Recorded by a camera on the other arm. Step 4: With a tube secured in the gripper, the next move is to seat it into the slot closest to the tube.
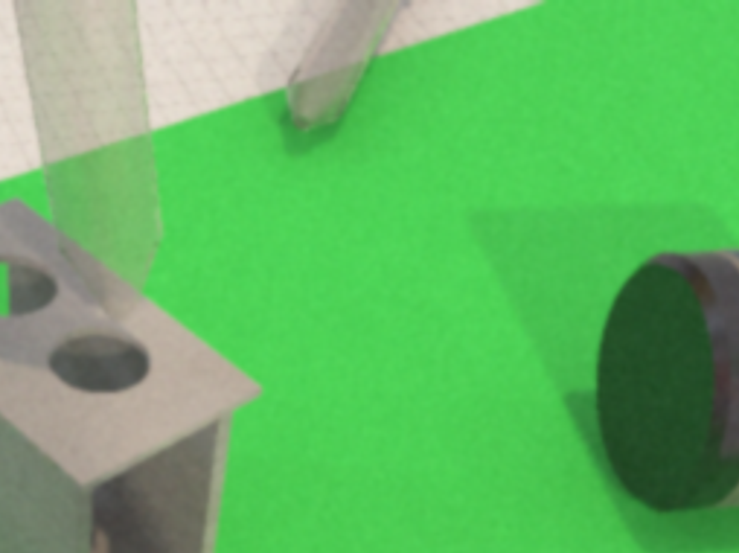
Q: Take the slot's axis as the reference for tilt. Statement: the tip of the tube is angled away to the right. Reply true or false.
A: true
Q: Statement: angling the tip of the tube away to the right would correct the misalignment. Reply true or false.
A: false
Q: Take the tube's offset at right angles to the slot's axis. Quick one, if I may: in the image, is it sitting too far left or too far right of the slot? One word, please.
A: right
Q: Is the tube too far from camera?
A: Yes
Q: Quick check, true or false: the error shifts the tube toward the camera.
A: False
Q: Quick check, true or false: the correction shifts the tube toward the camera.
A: True
